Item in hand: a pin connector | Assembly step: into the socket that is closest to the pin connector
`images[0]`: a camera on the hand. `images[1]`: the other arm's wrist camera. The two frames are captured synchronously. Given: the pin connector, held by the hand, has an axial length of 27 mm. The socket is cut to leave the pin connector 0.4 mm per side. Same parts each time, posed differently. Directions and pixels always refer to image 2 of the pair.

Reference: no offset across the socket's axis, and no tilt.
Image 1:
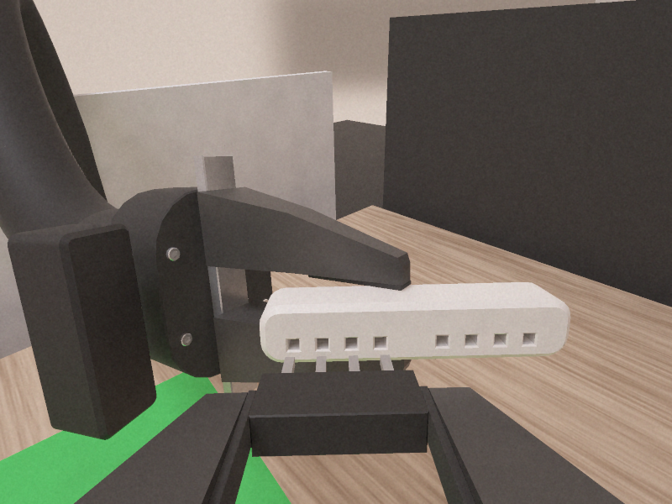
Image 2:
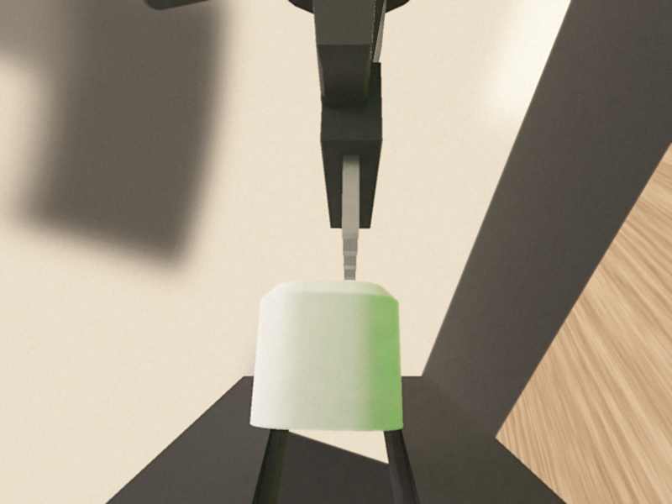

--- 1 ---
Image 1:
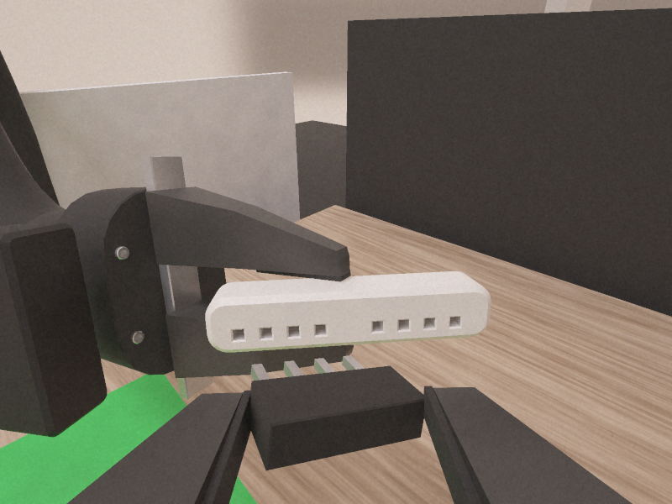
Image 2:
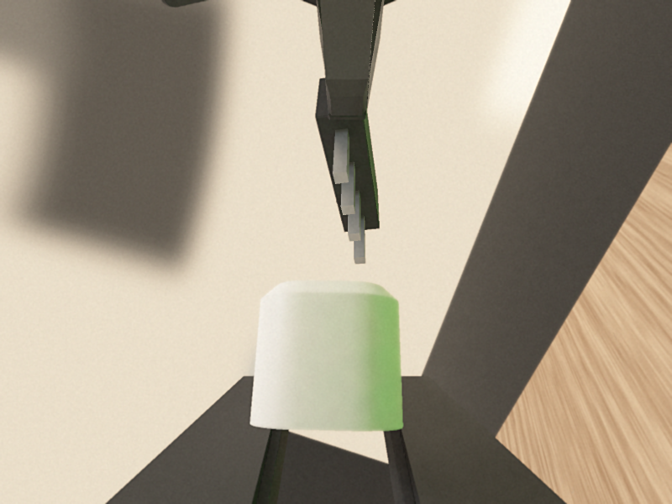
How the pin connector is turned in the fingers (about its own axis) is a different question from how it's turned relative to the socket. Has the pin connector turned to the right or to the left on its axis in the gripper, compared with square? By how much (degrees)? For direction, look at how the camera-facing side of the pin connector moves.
9 deg left

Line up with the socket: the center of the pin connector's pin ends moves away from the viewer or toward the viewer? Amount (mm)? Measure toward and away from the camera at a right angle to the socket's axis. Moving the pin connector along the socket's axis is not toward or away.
6.7 mm toward

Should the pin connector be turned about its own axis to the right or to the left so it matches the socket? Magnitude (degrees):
9 deg right

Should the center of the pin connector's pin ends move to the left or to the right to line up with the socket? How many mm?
0.2 mm left
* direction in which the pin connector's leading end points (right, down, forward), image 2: [-0.03, 0.78, -0.62]

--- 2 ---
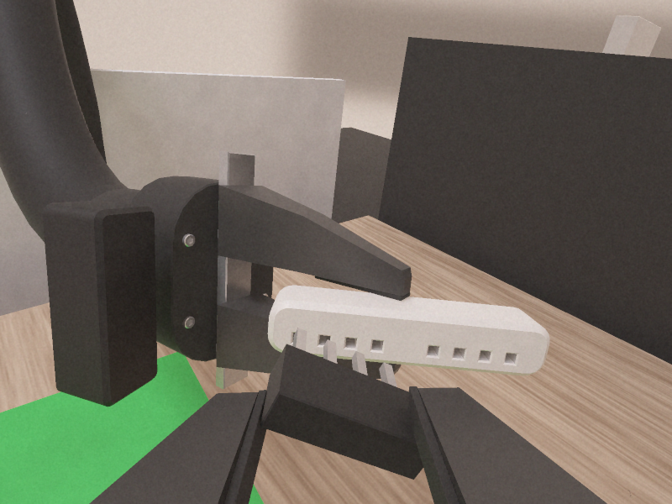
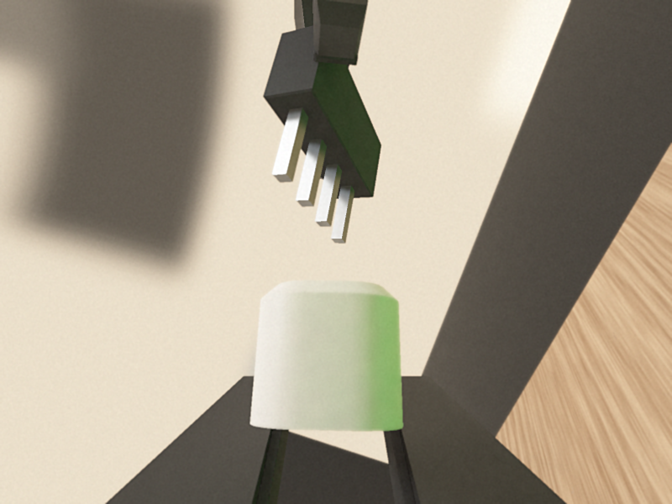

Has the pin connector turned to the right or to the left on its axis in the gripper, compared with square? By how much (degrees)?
28 deg left

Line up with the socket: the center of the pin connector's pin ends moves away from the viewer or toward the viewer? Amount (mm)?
0.9 mm toward

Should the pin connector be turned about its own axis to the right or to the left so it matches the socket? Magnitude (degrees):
20 deg right

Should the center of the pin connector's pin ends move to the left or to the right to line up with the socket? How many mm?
6.5 mm right
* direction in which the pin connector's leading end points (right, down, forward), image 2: [-0.17, 0.92, -0.35]

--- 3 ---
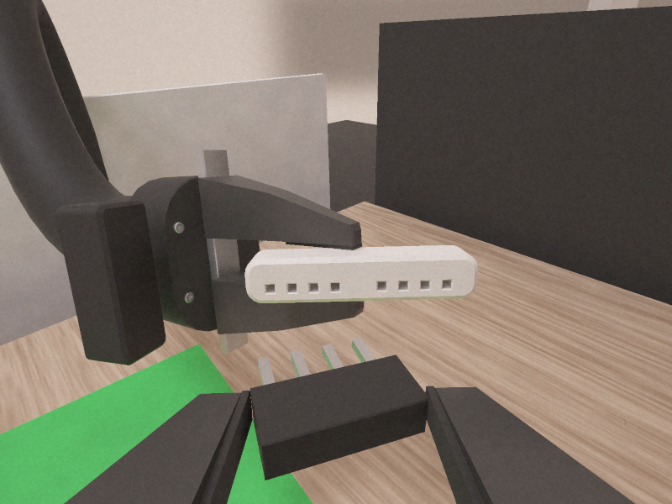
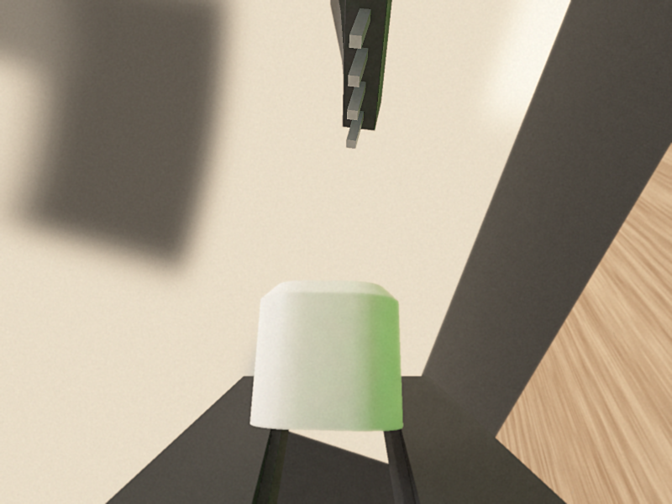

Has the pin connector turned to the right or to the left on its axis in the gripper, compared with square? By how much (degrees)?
2 deg left

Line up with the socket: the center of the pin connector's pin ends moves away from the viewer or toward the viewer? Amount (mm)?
5.6 mm toward

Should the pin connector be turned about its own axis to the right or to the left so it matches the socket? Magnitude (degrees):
0 deg

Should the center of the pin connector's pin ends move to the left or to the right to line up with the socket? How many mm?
0.3 mm left
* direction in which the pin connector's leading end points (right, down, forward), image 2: [-0.19, 0.78, -0.60]

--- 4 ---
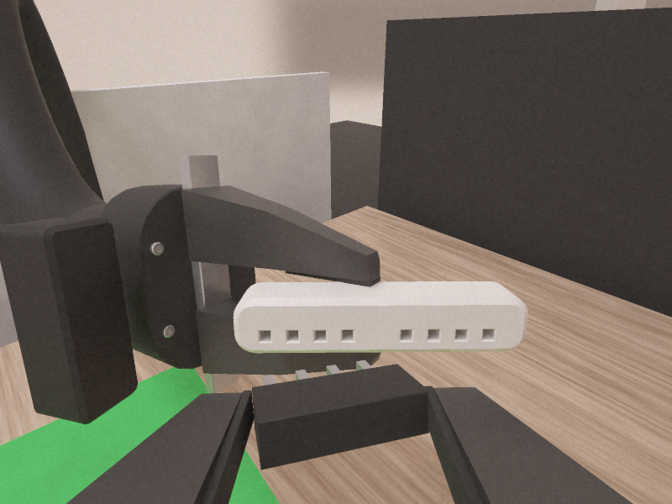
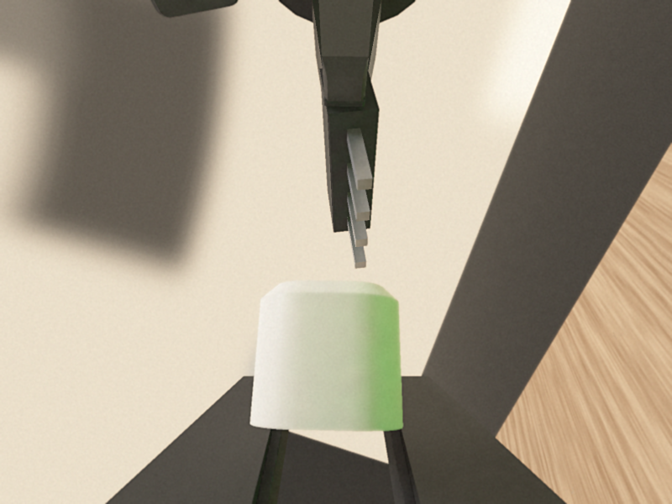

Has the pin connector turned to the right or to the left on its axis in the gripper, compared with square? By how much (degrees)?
1 deg right

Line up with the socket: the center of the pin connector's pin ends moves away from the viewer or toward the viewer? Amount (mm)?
3.4 mm toward

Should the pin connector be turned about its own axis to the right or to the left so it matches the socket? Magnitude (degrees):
1 deg left

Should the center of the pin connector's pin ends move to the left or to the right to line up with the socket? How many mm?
2.2 mm left
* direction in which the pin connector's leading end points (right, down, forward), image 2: [0.12, 0.81, -0.57]
